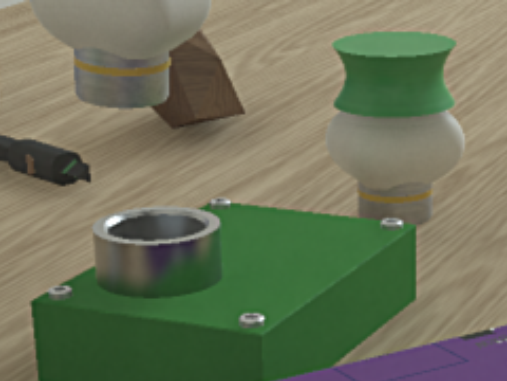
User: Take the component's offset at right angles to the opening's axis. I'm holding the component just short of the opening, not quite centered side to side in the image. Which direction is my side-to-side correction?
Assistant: Rightward.

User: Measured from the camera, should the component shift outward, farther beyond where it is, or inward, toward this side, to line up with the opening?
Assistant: Inward

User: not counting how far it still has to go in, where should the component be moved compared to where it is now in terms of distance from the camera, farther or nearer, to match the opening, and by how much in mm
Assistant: nearer, 23 mm

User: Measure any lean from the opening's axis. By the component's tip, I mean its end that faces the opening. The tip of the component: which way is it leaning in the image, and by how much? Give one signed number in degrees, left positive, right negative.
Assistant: 3.9°

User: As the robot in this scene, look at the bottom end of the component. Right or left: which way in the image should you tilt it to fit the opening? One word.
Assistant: right

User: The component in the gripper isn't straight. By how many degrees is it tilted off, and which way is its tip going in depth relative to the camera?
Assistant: 2.9°, tip away from the camera
